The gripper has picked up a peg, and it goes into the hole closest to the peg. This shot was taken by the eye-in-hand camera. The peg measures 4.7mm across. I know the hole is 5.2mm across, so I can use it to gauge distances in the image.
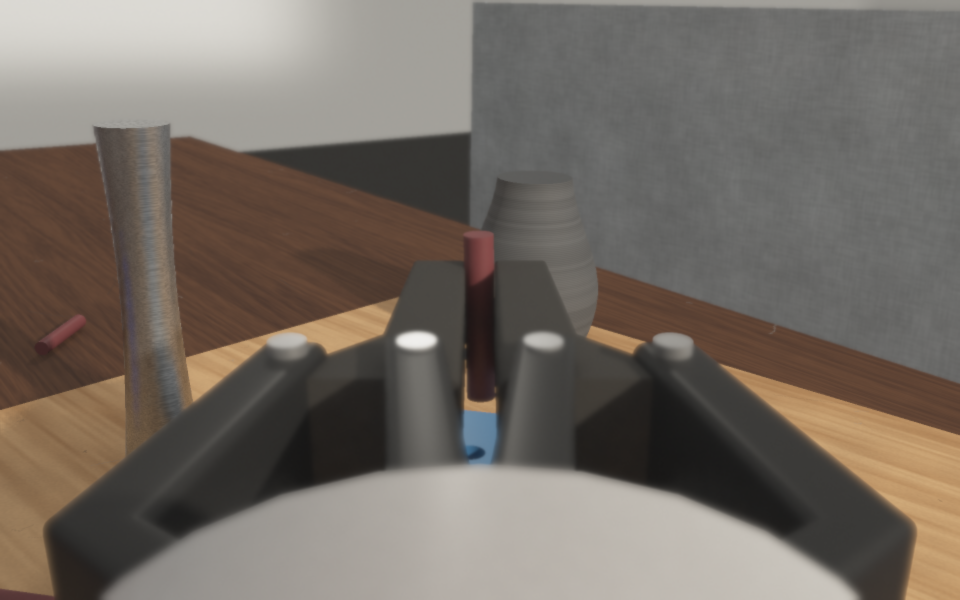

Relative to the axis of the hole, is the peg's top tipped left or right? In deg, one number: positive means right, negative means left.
-2
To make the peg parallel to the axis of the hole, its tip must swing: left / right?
Left
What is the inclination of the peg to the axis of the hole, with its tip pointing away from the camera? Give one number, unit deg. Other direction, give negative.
0
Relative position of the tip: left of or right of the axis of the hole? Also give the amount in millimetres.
2 mm right
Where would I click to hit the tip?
(481, 396)
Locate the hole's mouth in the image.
(469, 452)
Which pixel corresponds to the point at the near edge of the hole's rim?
(469, 459)
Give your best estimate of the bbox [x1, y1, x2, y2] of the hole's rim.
[454, 445, 485, 459]
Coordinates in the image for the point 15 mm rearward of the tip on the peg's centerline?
(479, 310)
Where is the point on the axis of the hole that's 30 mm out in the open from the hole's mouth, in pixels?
(472, 281)
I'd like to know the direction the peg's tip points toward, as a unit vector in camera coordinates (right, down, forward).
[0.01, 0.95, 0.31]
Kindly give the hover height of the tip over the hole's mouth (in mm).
10
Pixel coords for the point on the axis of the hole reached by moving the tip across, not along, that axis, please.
(470, 396)
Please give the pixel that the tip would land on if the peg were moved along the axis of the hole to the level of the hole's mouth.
(480, 452)
